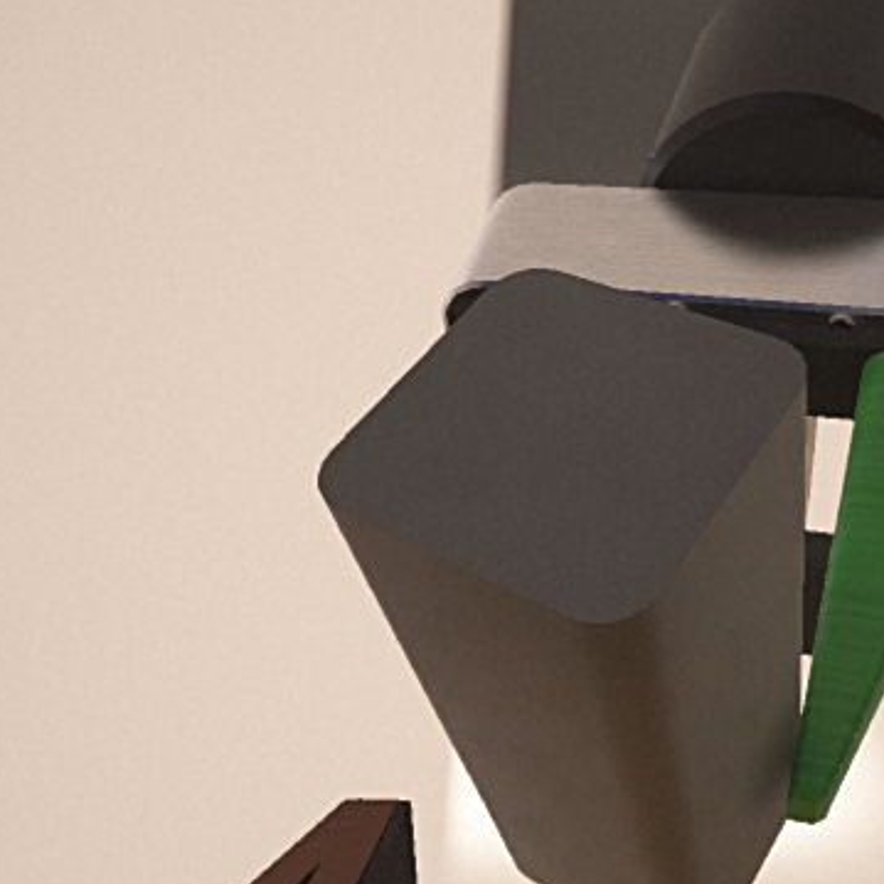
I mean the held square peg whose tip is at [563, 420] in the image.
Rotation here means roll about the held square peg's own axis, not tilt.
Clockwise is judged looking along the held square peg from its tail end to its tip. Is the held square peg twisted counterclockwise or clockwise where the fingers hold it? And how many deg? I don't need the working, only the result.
Counterclockwise, 17°

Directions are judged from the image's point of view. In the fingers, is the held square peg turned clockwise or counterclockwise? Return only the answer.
Clockwise

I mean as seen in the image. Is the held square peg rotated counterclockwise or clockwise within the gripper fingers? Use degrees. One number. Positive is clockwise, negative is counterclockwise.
17

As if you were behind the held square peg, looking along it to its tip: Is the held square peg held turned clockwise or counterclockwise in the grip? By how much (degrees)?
Counterclockwise, 17°
